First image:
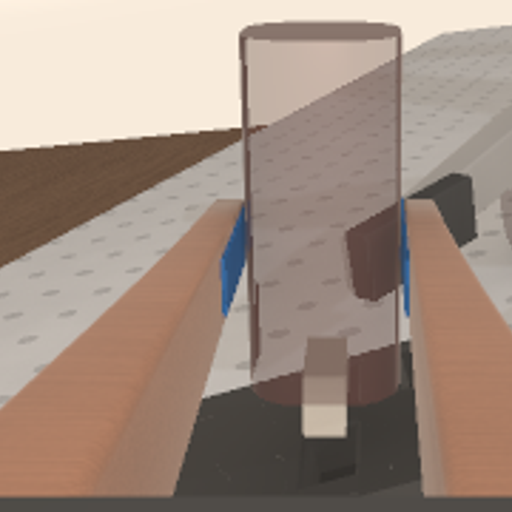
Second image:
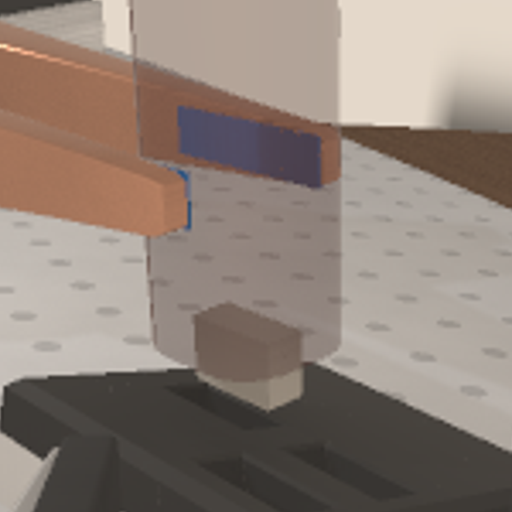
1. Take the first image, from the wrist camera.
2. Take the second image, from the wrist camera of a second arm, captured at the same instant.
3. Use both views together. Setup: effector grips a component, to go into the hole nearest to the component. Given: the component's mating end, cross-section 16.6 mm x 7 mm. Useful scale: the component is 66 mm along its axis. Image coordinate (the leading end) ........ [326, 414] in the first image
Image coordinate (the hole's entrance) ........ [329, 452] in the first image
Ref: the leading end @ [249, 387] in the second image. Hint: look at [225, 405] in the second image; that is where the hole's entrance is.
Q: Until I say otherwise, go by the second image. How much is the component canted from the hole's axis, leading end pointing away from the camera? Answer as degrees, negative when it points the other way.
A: 11

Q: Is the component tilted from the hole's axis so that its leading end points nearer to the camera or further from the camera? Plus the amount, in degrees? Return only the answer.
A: Further, 11°

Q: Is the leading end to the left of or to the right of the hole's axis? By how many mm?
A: Right, 3 mm

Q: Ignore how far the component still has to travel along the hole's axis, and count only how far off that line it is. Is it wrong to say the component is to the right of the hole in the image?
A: No

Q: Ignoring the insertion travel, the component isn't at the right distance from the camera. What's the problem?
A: It's too close to the camera.

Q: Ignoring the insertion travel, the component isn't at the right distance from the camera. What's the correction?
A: Move it farther from the camera.

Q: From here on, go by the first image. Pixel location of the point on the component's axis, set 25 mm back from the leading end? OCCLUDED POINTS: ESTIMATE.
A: [324, 278]

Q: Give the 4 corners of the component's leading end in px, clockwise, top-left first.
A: [309, 394], [346, 394], [345, 436], [304, 436]

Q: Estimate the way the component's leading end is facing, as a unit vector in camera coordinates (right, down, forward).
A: [0.00, 0.96, 0.29]

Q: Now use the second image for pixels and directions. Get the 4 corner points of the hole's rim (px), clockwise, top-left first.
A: [166, 387], [208, 384], [287, 423], [244, 428]

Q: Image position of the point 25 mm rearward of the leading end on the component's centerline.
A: [243, 235]

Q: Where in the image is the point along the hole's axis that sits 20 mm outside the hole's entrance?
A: [250, 284]

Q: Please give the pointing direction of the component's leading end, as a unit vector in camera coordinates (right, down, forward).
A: [0.04, 0.86, 0.51]

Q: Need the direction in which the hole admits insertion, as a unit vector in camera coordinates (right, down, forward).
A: [-0.20, 0.92, 0.34]

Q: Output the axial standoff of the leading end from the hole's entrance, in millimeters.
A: 5 mm

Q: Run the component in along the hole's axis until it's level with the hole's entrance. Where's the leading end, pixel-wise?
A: [243, 416]

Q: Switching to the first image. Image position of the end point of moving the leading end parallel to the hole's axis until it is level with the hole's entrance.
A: [334, 438]

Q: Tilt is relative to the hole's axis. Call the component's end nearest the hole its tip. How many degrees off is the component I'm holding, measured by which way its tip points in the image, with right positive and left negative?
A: -16°

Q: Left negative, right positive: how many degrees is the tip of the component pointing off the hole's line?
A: -16°

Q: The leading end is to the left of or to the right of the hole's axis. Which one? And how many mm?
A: Right, 2 mm
